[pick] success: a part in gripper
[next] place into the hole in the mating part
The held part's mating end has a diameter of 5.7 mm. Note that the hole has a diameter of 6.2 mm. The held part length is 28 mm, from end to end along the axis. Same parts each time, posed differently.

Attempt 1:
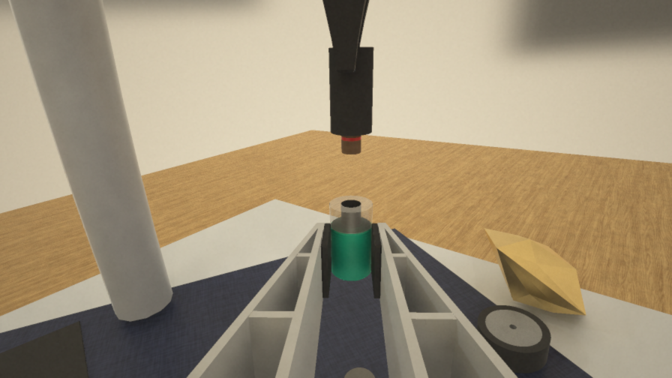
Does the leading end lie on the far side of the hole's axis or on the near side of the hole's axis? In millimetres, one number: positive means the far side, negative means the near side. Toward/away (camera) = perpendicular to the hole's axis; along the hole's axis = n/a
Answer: 0.0

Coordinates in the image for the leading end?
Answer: (351, 152)

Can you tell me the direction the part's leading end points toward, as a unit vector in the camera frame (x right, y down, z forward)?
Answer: [0.01, 0.93, 0.36]

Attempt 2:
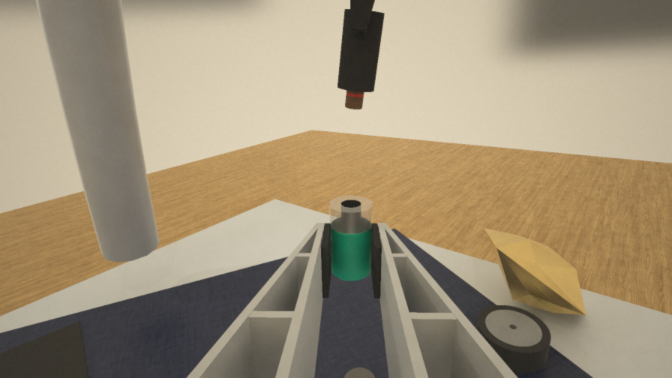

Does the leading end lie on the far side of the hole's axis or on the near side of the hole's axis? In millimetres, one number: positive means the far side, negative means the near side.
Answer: 17.4

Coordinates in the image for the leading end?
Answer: (353, 107)

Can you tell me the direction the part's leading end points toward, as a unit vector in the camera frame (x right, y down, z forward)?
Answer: [-0.10, 0.90, 0.41]

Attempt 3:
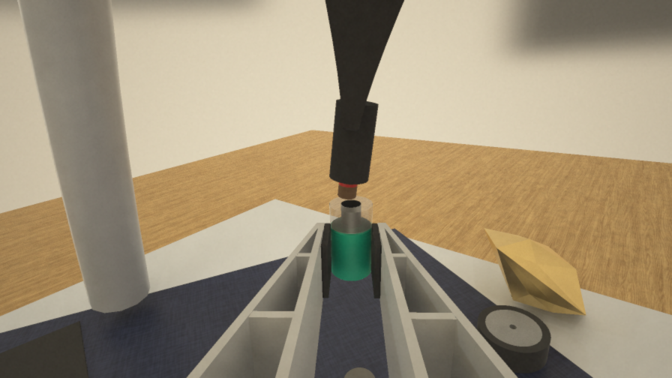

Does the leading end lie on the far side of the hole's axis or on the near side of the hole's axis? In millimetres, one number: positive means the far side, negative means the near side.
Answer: 0.1

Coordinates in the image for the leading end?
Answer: (346, 196)

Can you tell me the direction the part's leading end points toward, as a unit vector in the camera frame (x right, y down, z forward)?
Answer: [-0.09, 0.93, 0.36]
